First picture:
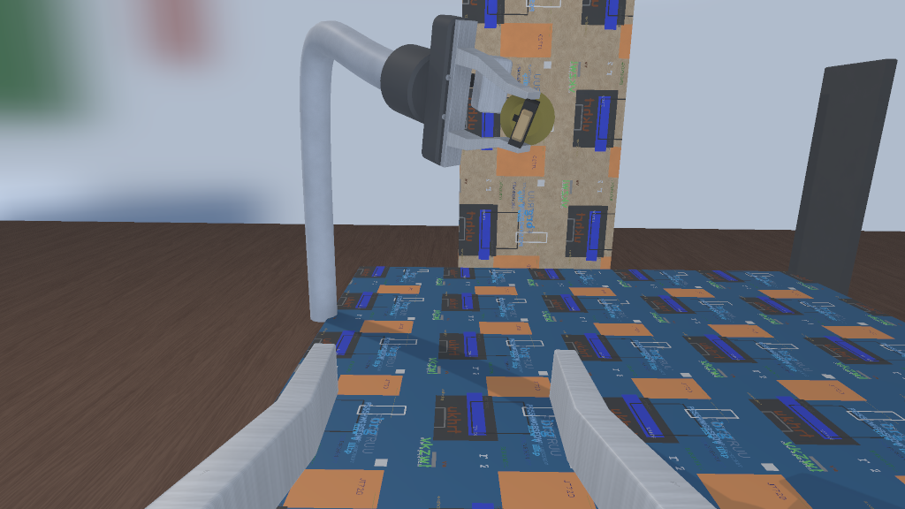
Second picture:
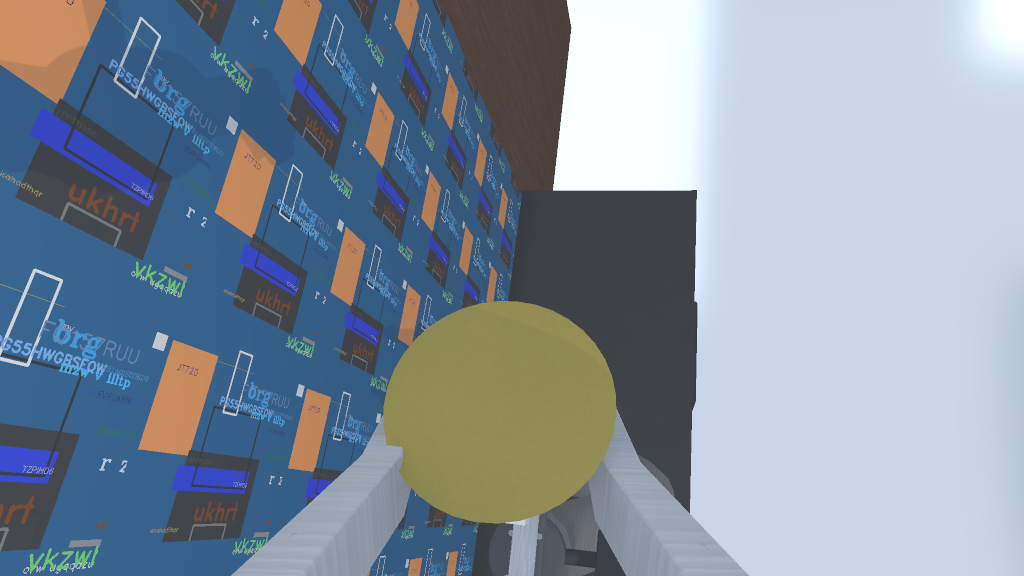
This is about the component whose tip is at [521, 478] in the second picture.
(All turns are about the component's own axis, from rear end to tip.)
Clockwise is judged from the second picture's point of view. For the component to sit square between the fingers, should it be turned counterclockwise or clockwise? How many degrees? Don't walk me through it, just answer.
12 degrees clockwise
